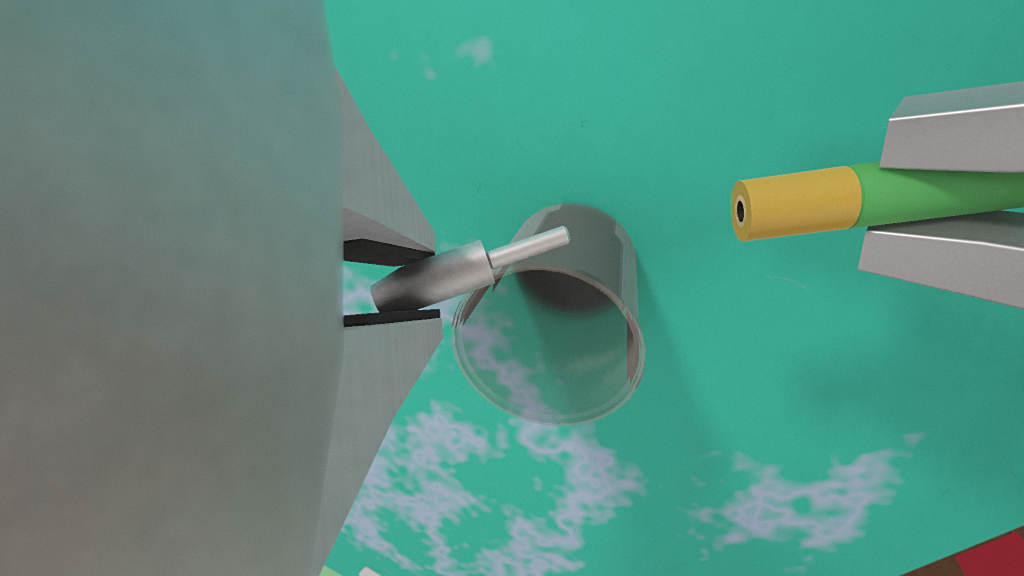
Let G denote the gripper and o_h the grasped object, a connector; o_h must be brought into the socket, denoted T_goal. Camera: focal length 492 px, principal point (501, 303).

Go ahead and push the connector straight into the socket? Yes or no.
No. Tilt the connector's back end 11.3° up in the image and 11.8° away from the camera, pivoting on its leading end. Then slide it straight in.
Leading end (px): (567, 233)
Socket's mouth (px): (740, 211)
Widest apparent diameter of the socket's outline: 22 px
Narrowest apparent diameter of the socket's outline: 7 px
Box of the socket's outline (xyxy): [736, 200, 744, 222]
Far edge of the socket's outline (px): (737, 211)
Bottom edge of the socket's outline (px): (741, 222)
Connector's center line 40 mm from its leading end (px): (389, 295)
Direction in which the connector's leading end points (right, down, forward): [0.95, -0.33, 0.02]
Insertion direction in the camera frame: [0.98, -0.11, -0.16]
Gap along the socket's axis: 34.6 mm
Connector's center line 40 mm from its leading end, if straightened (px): (389, 257)
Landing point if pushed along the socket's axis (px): (740, 211)
